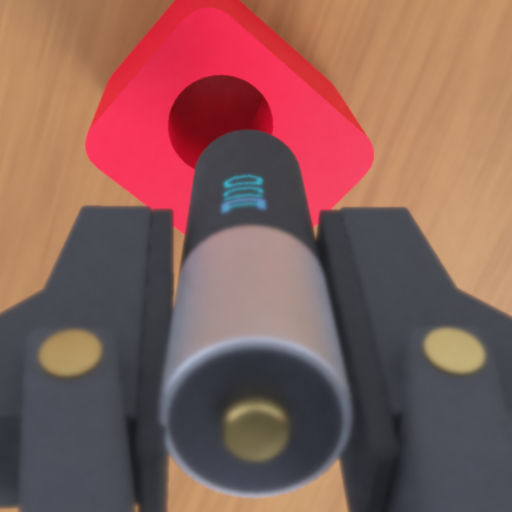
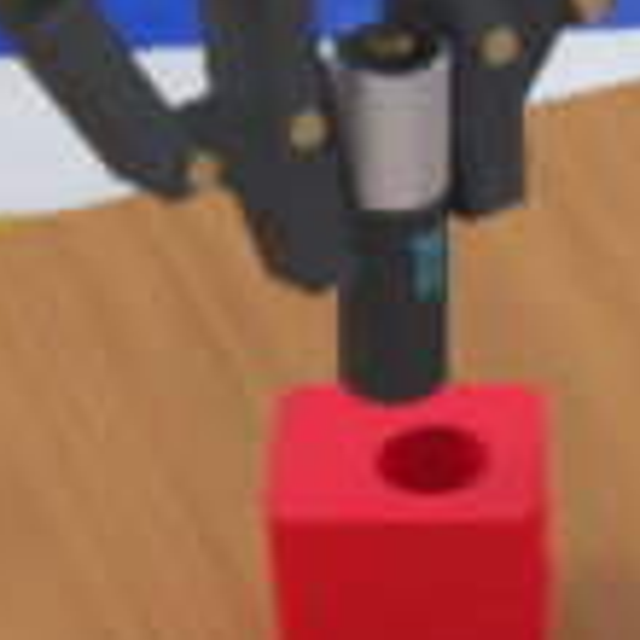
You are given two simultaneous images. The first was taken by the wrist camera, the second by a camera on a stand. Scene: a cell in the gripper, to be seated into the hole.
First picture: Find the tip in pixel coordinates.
[247, 180]
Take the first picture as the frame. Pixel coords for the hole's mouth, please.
[220, 126]
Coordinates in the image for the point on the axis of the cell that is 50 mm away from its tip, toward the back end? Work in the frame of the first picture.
[255, 424]
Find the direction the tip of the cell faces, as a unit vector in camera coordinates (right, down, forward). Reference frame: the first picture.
[0.00, -0.36, 0.93]
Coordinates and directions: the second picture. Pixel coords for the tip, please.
[393, 376]
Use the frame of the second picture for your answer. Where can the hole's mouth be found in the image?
[432, 459]
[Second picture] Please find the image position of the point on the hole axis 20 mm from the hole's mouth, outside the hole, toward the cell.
[424, 338]
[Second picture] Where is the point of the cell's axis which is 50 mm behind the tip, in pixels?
[389, 46]
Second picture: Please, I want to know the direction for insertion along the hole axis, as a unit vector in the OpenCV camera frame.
[-0.03, 0.80, 0.60]
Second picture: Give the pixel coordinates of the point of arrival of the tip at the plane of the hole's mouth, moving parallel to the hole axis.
[399, 458]
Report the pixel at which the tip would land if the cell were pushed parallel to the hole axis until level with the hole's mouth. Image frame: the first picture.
[241, 147]
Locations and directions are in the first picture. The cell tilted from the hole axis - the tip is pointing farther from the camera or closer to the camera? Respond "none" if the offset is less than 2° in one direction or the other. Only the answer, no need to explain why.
none
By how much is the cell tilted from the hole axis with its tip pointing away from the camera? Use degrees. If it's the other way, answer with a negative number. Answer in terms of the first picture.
1
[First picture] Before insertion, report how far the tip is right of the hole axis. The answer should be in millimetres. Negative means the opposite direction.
2.6
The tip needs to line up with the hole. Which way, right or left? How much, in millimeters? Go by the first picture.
Left, 2.6 mm
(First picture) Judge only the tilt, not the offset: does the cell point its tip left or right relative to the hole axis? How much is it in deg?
Right, 3°
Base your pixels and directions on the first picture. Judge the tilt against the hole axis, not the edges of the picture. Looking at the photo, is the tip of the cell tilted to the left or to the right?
To the right.
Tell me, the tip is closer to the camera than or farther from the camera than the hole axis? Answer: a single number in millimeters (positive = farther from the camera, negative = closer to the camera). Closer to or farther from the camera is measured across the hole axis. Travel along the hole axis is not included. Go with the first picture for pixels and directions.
3.6
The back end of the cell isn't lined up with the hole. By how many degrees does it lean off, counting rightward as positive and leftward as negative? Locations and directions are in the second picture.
+3°
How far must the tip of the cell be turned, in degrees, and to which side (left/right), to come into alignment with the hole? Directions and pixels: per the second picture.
3 degrees, right
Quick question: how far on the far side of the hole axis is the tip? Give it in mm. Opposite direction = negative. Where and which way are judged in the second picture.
0.8
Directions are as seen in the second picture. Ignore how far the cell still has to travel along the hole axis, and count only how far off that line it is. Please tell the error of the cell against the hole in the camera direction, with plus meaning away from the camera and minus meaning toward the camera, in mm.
+0.8 mm
